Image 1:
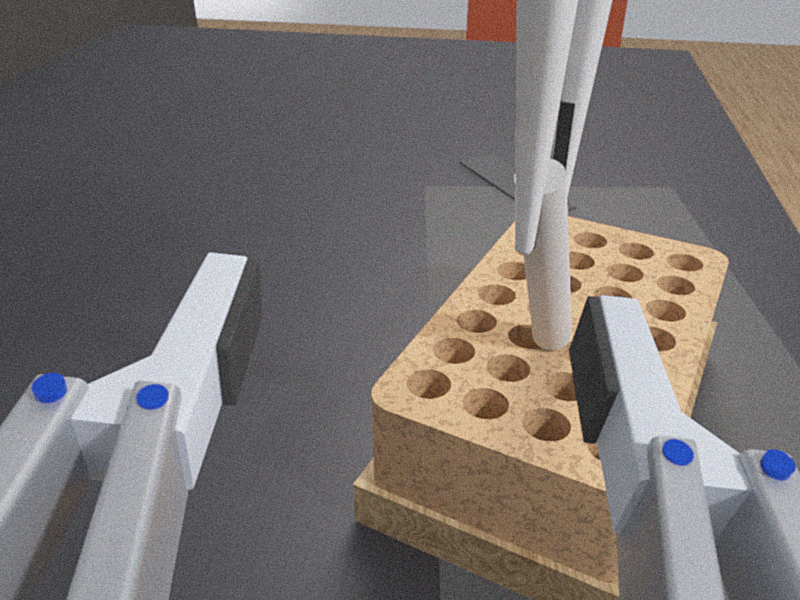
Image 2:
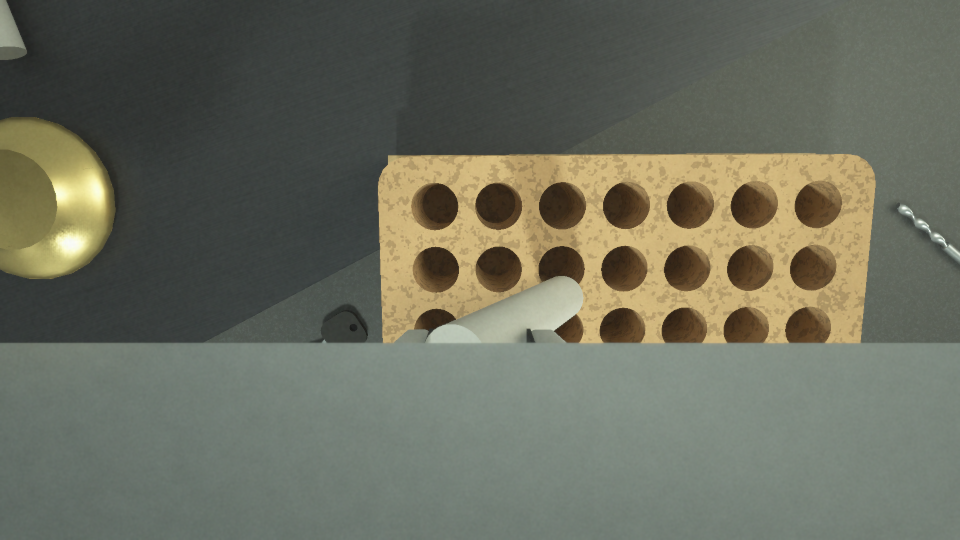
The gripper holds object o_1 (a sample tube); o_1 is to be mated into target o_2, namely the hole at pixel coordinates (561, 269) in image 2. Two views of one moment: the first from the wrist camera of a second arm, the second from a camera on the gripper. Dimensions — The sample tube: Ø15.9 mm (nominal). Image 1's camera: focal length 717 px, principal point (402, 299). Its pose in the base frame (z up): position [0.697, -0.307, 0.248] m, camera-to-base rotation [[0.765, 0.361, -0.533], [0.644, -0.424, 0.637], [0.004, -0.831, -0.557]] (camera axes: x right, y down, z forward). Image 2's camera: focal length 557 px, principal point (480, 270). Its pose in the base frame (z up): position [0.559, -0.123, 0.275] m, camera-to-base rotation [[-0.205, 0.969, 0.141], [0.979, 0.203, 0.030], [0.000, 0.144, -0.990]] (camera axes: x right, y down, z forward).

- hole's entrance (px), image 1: (528, 336)
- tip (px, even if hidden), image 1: (552, 334)
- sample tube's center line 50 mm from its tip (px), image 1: (546, 260)
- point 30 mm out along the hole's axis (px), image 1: (536, 276)
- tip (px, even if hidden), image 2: (562, 296)
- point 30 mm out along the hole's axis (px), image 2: (574, 282)
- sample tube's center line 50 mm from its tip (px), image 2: (518, 322)
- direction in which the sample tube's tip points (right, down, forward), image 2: [0.40, -0.11, 0.91]
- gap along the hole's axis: 4 mm
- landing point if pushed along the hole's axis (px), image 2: (561, 294)
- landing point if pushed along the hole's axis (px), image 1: (550, 343)
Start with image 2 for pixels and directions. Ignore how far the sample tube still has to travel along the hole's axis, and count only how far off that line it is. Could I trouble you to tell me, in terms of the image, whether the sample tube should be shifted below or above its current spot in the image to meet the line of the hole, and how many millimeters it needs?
Above, 10 mm
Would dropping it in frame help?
No
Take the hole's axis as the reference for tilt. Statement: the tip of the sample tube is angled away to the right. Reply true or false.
true
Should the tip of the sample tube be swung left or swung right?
It should be swung left.
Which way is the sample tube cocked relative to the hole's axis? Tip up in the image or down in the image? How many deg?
down, 1°
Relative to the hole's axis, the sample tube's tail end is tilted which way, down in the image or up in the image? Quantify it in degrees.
up, 1°
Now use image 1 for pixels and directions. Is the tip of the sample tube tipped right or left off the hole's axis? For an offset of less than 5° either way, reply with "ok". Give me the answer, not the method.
right
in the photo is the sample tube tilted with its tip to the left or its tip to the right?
right
